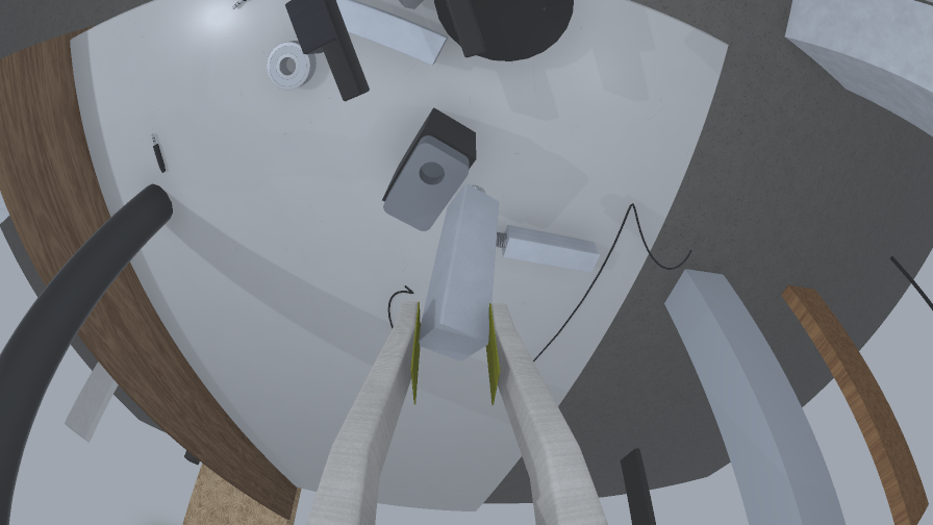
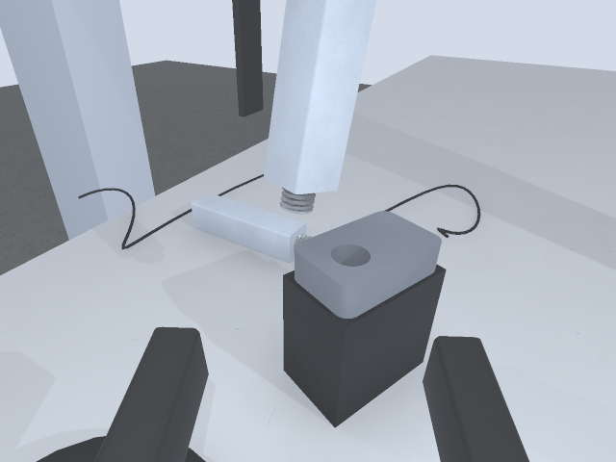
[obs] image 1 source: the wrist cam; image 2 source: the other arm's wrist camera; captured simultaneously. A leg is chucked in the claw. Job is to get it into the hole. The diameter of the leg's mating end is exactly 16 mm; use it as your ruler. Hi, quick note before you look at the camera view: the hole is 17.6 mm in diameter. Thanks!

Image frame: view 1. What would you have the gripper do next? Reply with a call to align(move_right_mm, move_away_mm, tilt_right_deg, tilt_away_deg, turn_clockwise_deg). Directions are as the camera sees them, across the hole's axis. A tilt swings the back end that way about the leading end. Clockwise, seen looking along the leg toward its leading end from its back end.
align(-30.0, -5.4, 4, -10, 0)
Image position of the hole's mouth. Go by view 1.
(431, 173)
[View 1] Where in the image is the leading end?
(474, 194)
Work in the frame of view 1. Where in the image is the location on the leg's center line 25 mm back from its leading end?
(470, 218)
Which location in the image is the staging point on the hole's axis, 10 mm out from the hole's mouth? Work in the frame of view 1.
(430, 179)
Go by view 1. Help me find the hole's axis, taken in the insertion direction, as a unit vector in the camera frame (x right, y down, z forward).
[0.02, -0.62, 0.78]
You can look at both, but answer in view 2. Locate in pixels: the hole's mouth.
(350, 254)
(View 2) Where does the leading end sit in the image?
(296, 207)
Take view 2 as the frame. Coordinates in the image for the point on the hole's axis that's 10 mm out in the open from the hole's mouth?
(352, 235)
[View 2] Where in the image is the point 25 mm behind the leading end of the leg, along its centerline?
(305, 155)
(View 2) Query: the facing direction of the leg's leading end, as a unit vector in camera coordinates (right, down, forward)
[-0.17, 0.90, 0.39]
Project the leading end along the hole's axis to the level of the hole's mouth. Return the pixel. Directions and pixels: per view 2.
(295, 232)
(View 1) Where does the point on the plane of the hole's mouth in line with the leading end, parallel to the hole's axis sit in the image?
(474, 185)
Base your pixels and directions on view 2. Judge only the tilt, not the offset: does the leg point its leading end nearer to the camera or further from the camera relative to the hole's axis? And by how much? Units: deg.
nearer, 8°
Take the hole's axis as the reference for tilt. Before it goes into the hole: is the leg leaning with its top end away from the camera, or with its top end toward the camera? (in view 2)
away
